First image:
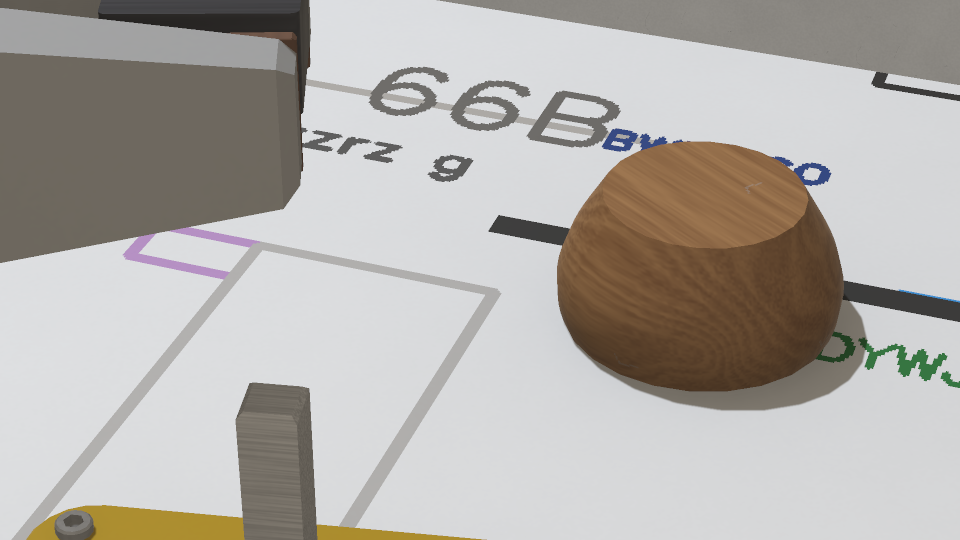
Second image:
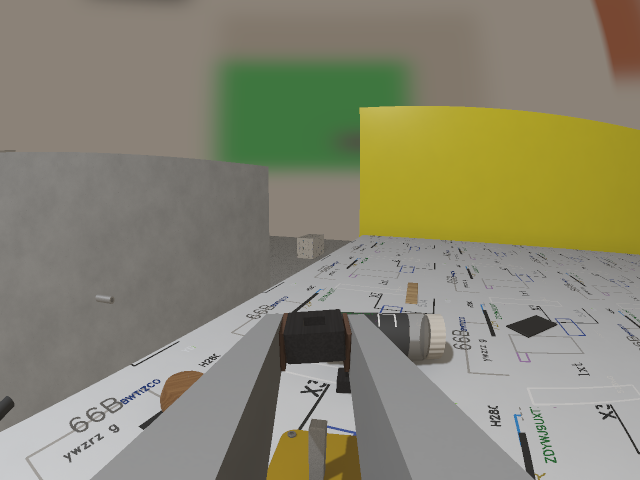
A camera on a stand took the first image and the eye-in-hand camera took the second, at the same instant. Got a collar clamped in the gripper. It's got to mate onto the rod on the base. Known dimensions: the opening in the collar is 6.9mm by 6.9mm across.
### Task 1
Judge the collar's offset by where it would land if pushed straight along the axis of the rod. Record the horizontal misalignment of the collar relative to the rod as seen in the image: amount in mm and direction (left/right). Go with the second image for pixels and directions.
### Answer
0.9 mm left
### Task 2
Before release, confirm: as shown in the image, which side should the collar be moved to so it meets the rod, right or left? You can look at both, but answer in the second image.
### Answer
Right
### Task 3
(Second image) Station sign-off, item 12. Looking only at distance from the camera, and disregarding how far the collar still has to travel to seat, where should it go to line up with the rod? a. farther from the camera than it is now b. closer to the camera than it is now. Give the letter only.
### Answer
a
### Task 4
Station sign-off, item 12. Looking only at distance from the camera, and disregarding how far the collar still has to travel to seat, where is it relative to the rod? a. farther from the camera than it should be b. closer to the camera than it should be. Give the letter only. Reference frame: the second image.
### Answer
b
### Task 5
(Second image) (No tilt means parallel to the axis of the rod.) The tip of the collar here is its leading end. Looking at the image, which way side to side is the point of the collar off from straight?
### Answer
Right
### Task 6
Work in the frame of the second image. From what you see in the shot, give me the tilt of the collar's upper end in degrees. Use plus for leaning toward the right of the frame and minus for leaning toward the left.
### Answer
-5°
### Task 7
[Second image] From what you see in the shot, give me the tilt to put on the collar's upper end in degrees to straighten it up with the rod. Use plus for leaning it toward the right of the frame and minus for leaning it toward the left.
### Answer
5°
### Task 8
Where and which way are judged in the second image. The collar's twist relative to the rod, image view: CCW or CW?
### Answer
CCW
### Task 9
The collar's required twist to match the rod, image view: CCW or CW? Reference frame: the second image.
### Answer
CW
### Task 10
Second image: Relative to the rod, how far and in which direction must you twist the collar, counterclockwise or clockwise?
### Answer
Twist it 10° clockwise.
